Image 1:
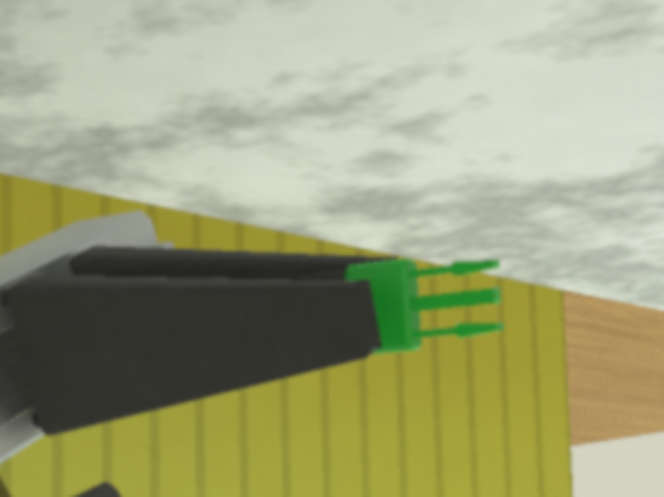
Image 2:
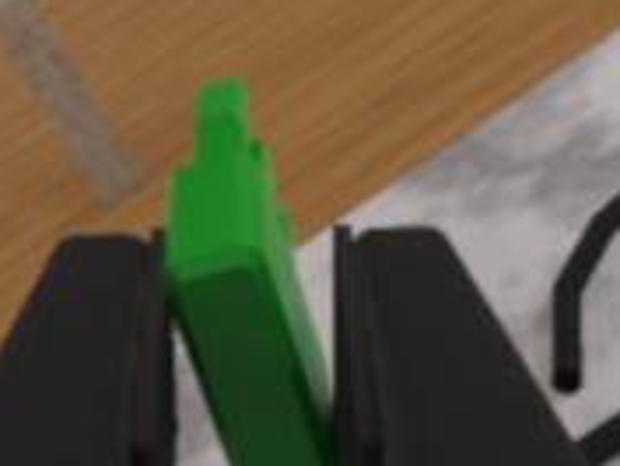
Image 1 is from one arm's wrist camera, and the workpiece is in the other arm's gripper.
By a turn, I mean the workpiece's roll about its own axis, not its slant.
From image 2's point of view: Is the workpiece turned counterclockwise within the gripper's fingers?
yes
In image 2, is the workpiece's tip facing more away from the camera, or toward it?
away
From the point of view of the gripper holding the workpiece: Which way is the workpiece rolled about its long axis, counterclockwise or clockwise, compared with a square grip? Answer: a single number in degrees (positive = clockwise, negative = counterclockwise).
-15.6
